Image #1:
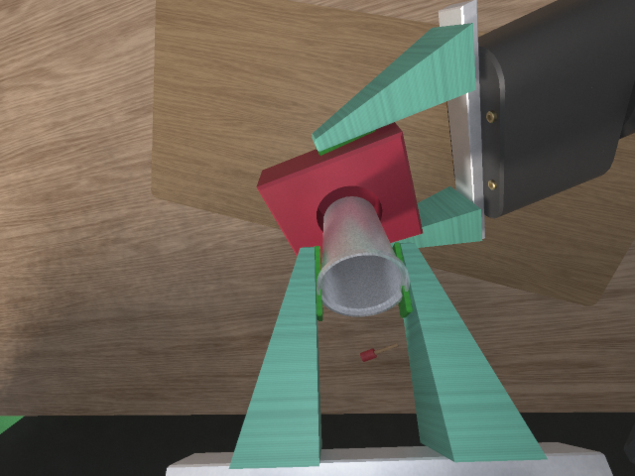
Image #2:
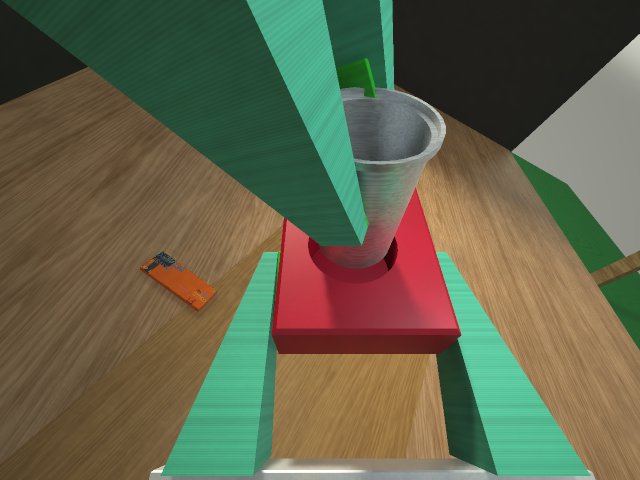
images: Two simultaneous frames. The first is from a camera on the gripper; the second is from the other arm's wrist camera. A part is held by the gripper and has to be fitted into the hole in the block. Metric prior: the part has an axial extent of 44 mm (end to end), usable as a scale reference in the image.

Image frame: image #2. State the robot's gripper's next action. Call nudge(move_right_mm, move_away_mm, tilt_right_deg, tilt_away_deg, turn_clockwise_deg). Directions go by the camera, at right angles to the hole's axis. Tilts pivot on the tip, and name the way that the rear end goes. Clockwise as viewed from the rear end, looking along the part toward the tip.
nudge(0.0, 0.0, 0, 0, 0)
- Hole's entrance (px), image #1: [349, 215]
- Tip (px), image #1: [349, 219]
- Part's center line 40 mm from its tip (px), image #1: [361, 280]
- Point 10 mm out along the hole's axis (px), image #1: [351, 227]
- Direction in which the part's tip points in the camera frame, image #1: [-0.01, -0.61, 0.79]
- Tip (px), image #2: [353, 238]
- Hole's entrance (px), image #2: [352, 244]
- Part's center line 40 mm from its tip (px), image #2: [369, 134]
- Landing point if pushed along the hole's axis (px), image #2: [352, 244]
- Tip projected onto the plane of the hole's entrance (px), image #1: [349, 215]
